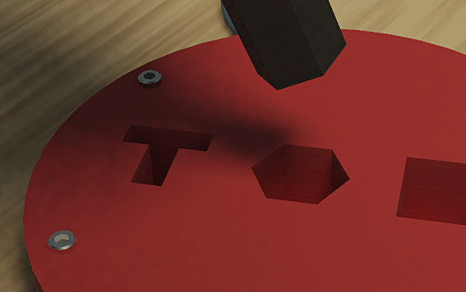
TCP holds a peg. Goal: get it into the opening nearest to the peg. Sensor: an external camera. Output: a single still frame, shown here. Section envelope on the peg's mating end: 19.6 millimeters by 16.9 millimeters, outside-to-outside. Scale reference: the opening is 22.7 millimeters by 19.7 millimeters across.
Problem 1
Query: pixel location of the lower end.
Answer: (301, 59)
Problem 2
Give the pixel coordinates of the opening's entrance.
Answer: (299, 173)
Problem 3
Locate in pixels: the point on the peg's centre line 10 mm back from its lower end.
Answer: (283, 18)
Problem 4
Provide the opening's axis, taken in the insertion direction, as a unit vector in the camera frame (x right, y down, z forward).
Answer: [0.04, 0.71, 0.70]
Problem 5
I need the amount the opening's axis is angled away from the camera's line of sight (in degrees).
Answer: 51°
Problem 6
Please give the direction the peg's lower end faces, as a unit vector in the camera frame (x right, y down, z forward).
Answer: [0.41, 0.66, 0.63]
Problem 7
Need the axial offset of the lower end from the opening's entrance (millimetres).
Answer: 29.3 mm
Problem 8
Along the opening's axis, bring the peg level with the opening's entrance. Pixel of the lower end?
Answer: (300, 170)
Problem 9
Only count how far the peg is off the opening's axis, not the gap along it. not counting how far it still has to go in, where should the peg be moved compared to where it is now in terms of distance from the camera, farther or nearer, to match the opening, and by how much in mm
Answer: nearer, 0.9 mm
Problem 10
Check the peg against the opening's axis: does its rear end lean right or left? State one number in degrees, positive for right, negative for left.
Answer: -22
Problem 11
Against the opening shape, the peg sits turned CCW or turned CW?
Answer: CCW
